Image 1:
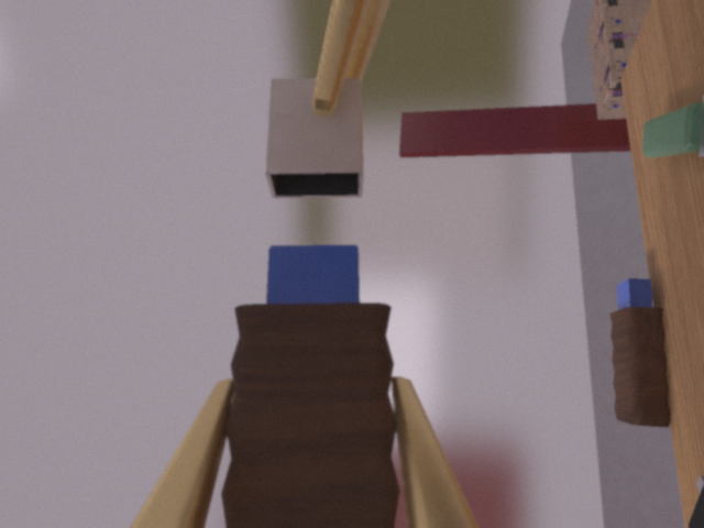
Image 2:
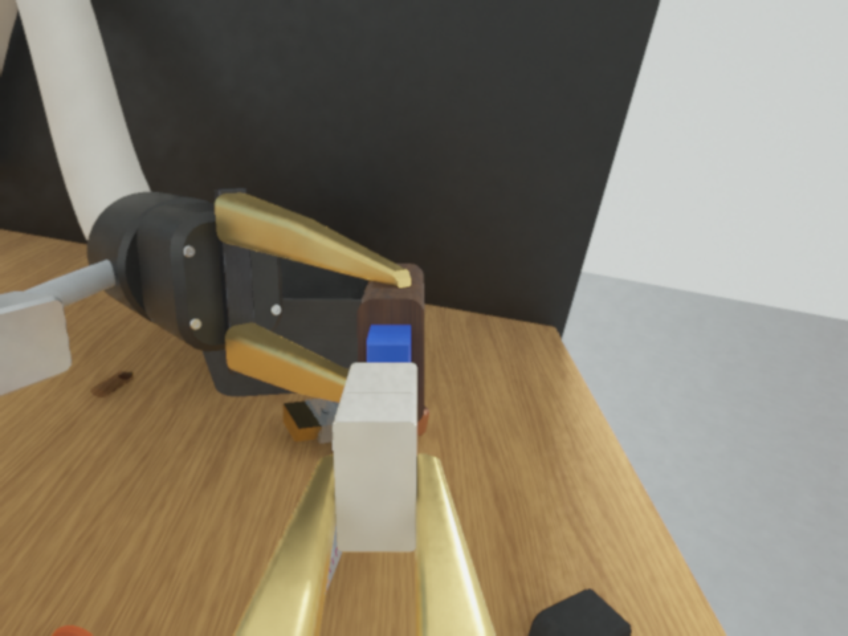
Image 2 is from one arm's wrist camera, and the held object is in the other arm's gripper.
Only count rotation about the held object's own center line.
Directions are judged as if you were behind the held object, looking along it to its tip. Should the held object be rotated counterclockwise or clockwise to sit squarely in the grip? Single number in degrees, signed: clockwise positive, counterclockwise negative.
0.0
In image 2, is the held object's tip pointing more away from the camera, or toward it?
Toward
